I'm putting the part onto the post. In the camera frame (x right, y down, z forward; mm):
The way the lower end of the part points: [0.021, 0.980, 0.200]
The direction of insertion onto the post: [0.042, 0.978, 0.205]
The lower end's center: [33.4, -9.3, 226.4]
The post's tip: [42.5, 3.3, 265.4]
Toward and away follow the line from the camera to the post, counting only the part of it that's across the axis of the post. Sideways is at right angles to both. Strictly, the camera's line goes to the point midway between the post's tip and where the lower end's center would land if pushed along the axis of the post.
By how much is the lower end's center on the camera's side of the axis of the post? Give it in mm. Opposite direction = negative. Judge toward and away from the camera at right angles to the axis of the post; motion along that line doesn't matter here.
+36.4

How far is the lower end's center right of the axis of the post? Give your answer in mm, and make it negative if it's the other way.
-2.8

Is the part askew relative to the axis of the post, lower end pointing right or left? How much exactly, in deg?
left, 1 deg
